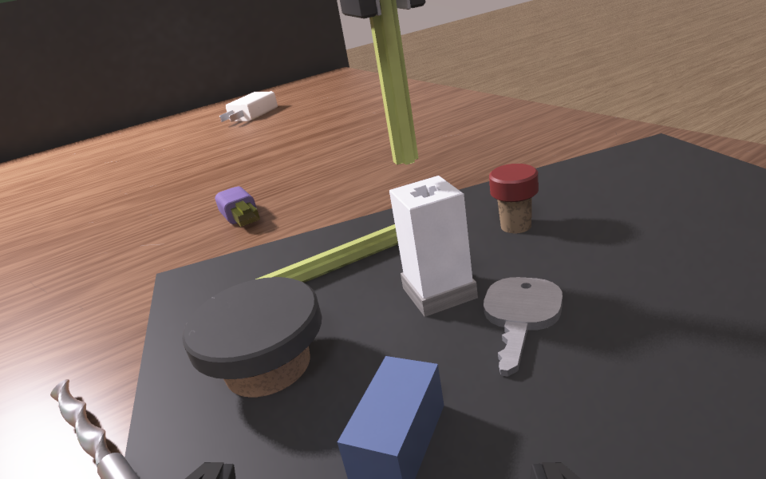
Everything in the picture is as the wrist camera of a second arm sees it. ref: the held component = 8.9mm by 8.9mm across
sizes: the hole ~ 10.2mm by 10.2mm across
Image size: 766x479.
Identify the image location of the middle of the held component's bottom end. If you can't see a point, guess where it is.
(406, 160)

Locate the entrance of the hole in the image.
(425, 191)

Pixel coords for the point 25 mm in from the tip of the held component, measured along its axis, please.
(395, 95)

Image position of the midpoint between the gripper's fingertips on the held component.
(382, 10)

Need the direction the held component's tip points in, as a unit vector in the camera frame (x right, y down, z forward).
[0.16, 0.87, 0.46]

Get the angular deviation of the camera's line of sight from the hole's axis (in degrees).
66.2

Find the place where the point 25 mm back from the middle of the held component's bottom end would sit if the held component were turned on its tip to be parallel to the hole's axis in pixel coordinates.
(396, 95)

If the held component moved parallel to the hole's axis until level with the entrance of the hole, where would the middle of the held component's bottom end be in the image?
(409, 183)

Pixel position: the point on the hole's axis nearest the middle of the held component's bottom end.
(421, 167)

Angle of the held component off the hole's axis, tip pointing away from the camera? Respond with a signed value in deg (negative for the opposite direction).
0.0

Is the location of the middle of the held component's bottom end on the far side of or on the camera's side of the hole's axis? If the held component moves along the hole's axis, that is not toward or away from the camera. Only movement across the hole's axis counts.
far side

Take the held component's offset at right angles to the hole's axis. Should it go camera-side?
Yes.

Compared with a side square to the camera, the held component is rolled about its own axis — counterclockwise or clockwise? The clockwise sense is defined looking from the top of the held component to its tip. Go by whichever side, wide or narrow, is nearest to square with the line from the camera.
counterclockwise
